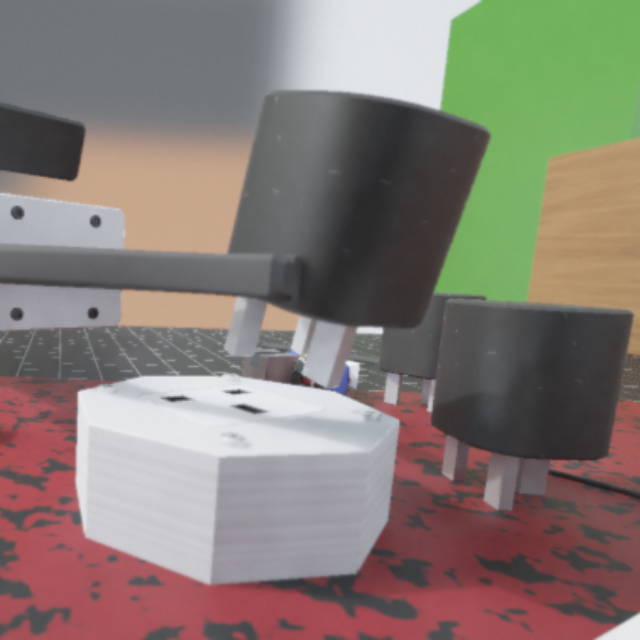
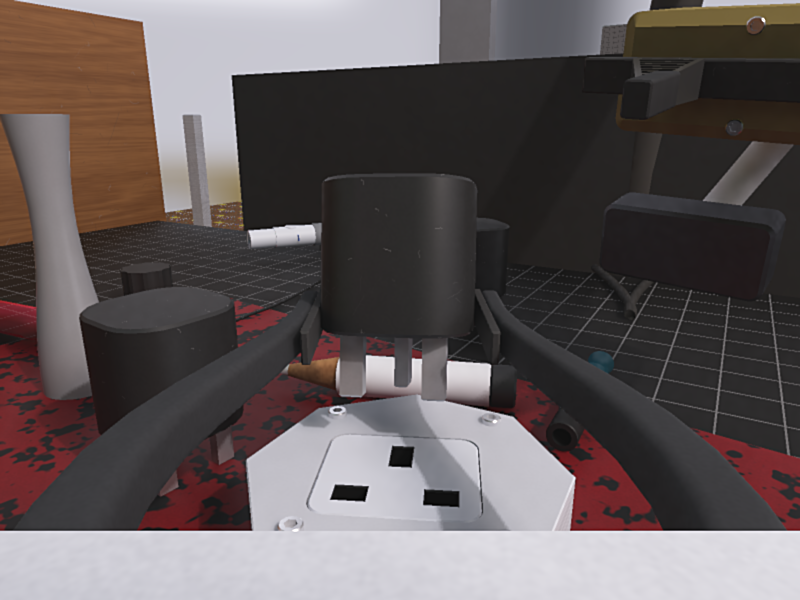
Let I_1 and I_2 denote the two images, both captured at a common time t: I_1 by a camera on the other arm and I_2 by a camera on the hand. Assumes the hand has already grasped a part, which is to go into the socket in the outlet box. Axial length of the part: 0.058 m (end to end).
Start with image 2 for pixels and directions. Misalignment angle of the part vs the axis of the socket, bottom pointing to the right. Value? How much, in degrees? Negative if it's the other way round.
-1
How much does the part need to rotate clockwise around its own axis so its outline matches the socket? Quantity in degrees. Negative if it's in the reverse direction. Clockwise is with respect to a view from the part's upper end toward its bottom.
-4
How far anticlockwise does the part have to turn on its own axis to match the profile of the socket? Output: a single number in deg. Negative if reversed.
4
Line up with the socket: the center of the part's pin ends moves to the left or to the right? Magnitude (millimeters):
0.0 mm
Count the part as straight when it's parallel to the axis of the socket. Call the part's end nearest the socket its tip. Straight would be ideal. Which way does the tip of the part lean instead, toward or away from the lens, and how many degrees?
Toward the lens, 14°
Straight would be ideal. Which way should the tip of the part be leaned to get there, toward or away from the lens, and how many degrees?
Away from the lens, 14°
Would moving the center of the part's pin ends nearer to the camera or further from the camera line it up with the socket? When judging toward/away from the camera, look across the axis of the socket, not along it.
nearer
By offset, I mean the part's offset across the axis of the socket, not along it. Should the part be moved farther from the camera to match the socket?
No
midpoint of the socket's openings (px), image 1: [230, 402]
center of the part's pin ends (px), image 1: [297, 368]
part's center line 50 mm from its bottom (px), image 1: [362, 150]
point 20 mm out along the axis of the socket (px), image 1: [235, 329]
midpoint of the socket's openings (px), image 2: [399, 472]
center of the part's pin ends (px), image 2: [398, 390]
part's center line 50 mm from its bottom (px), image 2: [401, 212]
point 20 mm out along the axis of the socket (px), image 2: [398, 401]
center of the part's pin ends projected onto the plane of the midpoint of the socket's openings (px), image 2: [398, 430]
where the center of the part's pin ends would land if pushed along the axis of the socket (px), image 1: [293, 420]
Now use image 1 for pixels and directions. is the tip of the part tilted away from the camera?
yes
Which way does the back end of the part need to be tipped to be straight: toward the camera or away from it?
The back end needs to be tipped away from the camera.
